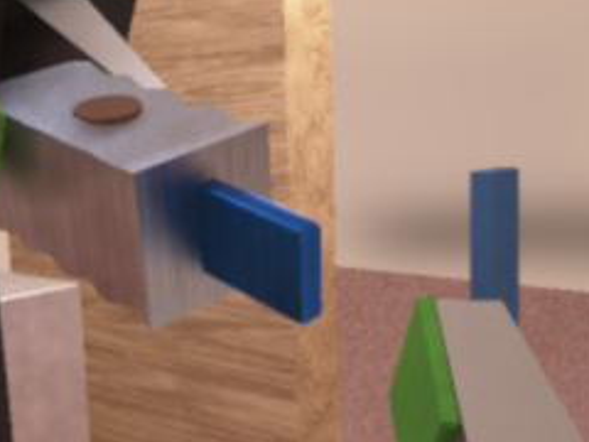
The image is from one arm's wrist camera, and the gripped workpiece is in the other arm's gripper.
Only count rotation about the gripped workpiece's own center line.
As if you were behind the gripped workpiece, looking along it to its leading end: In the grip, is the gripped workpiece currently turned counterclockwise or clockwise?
clockwise
